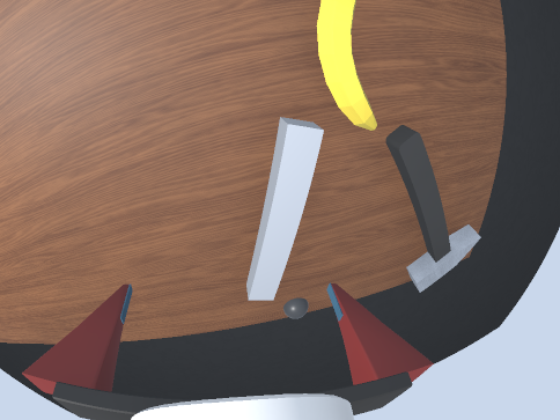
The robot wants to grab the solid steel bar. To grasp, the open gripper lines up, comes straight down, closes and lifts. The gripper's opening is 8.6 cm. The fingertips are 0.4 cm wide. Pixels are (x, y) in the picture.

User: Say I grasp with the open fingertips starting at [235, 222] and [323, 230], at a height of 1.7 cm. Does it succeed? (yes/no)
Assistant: yes
